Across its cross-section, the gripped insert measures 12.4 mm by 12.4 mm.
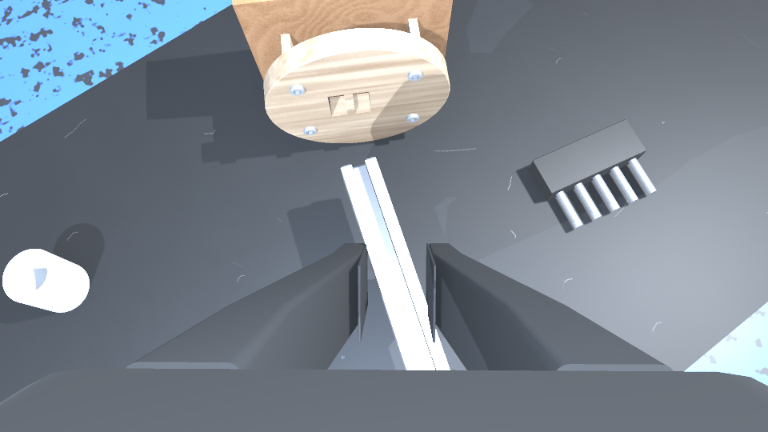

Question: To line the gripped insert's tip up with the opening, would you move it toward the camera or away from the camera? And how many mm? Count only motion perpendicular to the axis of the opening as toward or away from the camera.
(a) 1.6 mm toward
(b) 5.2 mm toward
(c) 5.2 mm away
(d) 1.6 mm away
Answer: b
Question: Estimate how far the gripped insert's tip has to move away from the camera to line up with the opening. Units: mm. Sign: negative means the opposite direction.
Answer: -5.2
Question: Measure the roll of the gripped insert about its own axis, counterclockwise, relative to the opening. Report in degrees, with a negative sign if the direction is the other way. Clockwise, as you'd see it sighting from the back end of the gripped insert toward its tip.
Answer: 0
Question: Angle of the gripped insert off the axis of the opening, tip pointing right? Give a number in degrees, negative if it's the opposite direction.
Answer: -11
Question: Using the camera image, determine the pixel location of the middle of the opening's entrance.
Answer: (349, 104)
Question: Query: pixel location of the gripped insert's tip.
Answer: (358, 167)
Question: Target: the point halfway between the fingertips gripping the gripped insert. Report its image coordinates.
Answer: (396, 274)
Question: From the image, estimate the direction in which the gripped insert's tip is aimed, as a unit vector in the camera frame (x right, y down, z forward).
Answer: [-0.31, -0.90, 0.30]
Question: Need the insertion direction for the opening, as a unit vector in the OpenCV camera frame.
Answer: [-0.13, -0.94, 0.30]
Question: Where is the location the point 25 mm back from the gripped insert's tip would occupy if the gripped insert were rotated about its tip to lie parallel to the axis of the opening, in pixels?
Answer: (367, 237)
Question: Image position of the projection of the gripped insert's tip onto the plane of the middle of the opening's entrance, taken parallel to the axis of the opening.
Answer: (351, 111)
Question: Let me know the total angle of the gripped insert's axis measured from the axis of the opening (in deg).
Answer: 11
